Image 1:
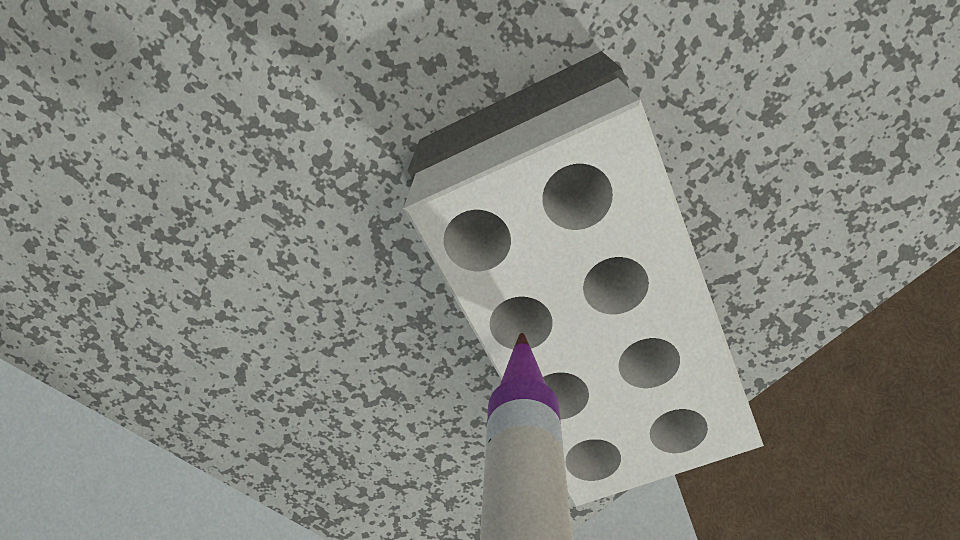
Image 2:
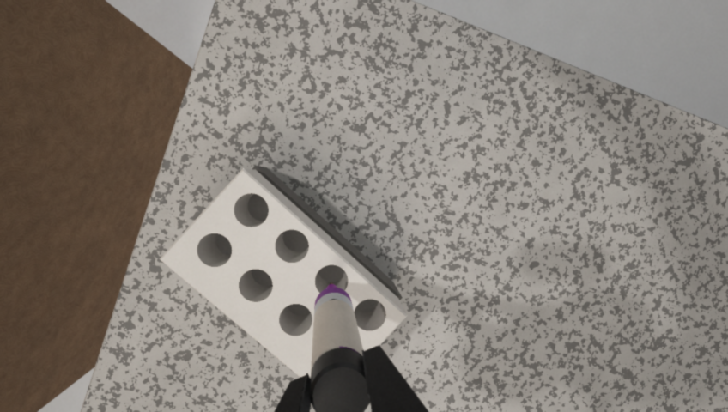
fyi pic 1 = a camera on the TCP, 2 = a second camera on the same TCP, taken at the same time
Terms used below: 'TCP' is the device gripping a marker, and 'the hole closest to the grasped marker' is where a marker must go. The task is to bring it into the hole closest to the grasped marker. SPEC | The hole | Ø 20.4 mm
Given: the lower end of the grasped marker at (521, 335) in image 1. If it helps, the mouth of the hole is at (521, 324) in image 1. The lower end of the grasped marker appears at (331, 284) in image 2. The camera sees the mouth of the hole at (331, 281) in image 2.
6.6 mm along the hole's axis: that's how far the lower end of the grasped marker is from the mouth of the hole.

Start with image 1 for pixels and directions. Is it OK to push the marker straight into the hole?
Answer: Yes. It's lined up and straight, so push it straight in.
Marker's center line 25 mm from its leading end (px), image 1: (522, 383)
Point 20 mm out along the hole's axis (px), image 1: (523, 360)
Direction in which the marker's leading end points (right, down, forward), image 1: [0.05, -0.44, 0.89]
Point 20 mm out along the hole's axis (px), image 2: (331, 291)
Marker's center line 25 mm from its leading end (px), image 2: (332, 298)
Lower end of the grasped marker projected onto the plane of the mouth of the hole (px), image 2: (331, 281)
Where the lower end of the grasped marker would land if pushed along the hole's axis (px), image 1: (521, 324)
